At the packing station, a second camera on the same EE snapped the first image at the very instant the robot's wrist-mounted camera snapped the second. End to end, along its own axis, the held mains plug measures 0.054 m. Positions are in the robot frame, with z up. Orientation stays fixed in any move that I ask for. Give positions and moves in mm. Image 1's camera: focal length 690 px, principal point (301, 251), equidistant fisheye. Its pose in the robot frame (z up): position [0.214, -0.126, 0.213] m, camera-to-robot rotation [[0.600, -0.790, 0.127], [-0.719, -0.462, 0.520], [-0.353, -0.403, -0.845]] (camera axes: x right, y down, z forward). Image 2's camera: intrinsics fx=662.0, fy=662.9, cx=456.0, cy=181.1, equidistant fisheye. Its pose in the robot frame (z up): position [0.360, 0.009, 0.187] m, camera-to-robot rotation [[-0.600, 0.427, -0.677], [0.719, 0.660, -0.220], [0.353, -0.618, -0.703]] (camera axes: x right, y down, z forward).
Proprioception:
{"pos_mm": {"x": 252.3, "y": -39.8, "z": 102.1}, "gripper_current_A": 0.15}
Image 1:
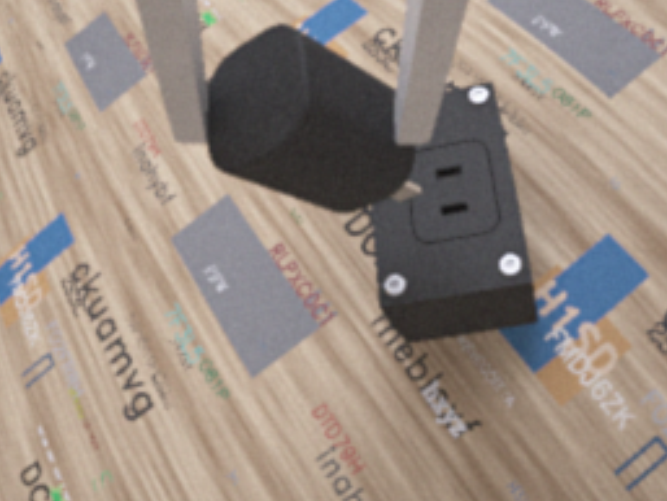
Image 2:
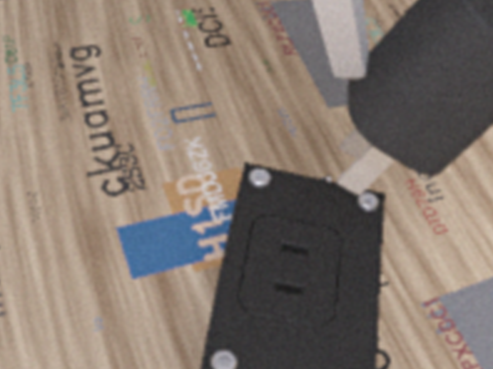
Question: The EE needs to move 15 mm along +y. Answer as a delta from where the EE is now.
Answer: {"x": 0.0, "y": 15.0, "z": 0.0}
